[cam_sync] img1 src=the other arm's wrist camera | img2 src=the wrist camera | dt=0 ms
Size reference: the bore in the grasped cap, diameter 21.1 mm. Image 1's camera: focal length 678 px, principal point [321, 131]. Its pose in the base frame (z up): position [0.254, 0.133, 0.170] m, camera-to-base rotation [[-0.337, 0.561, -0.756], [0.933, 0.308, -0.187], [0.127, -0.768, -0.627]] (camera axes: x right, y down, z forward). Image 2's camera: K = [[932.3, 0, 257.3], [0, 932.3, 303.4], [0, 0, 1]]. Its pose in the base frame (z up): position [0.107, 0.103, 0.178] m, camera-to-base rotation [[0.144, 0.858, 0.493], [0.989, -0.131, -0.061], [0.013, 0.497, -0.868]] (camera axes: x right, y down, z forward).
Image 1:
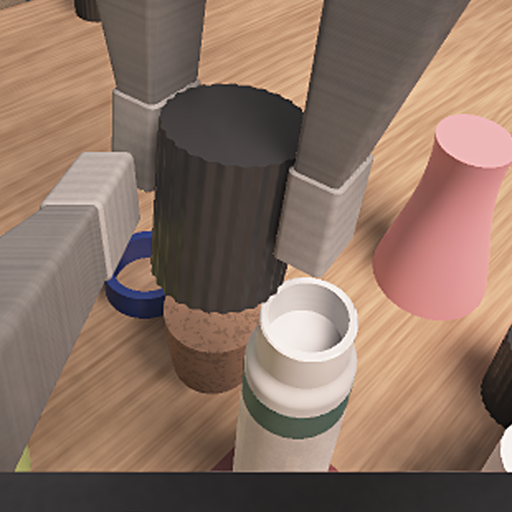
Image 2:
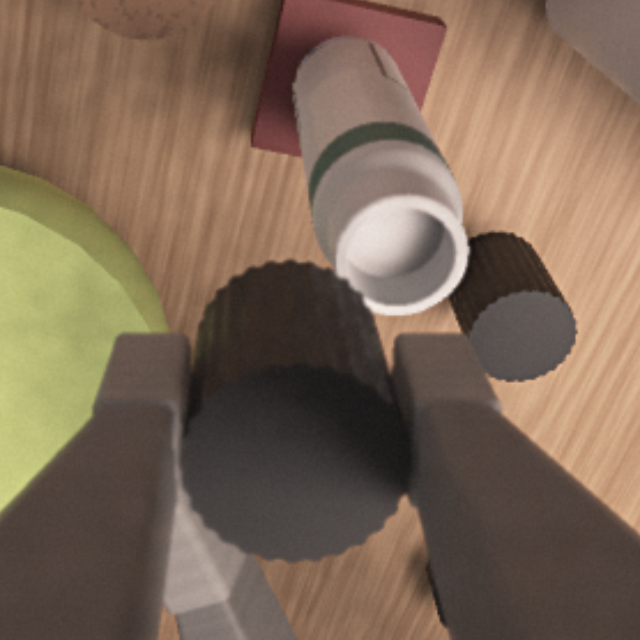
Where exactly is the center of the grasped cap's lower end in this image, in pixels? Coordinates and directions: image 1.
[219, 262]
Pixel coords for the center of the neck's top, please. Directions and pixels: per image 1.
[309, 316]
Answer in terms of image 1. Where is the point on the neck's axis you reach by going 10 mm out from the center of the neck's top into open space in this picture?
[315, 285]
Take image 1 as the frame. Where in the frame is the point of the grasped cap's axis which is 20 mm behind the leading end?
[230, 178]
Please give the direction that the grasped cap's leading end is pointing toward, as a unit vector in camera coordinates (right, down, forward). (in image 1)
[-0.18, 0.83, 0.53]
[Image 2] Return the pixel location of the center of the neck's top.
[400, 258]
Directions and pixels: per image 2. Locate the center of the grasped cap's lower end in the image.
[287, 344]
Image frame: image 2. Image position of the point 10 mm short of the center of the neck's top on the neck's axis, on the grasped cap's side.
[411, 291]
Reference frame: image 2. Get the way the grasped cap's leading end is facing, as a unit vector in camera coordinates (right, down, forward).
[0.00, -0.38, 0.92]
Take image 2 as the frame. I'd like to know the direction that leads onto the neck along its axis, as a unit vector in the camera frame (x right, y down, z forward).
[-0.01, -0.50, 0.87]
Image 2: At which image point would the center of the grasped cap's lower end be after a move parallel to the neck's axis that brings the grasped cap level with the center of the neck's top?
[284, 301]
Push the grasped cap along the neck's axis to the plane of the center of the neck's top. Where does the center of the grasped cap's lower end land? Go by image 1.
[217, 301]
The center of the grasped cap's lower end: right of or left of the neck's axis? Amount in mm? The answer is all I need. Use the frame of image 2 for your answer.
18.4 mm left
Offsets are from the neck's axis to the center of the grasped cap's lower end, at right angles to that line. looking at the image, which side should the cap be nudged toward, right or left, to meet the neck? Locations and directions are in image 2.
right
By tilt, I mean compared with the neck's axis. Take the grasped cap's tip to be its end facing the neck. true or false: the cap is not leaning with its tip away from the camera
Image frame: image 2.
false
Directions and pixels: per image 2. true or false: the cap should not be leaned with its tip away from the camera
true
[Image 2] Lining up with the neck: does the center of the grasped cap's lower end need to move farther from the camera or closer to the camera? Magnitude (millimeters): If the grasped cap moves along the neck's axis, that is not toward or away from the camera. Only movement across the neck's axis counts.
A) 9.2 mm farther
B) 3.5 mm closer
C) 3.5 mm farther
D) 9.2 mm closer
B
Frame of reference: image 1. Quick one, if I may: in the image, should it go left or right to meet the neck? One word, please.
right
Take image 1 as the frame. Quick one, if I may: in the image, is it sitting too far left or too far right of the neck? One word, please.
left
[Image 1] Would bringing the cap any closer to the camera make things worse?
No
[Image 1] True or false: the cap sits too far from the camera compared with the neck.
True
